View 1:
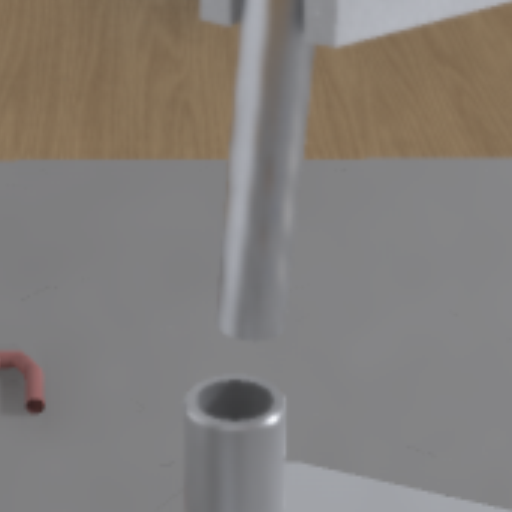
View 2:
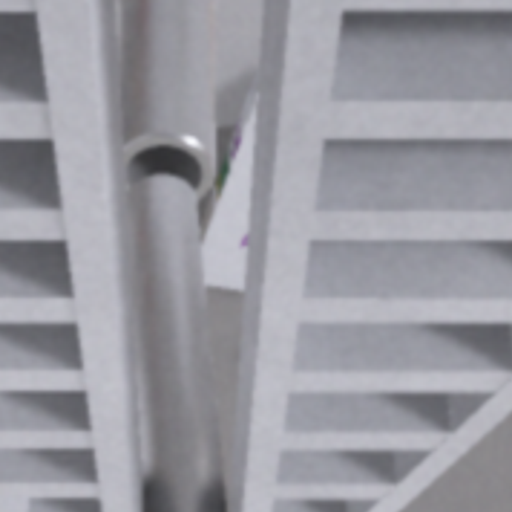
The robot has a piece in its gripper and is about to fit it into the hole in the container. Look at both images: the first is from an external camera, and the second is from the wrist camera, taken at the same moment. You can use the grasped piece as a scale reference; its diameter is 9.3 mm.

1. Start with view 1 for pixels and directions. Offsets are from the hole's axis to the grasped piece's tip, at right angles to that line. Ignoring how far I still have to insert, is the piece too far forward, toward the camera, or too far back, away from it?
It's too far back.

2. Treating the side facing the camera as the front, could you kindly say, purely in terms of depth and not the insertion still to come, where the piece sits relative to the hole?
Behind it

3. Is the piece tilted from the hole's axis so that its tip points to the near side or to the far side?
Far side

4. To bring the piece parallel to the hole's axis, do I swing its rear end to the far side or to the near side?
Far side
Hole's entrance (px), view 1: (234, 400)
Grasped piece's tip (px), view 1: (250, 322)
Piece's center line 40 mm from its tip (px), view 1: (277, 36)
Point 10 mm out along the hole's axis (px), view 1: (235, 334)
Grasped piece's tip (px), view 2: (159, 202)
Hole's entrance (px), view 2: (163, 174)
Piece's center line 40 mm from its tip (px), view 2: (181, 472)
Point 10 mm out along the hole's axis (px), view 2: (162, 231)
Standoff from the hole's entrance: 9.5 mm
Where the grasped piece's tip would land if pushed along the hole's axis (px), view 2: (160, 148)
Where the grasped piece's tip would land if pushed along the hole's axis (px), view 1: (249, 383)
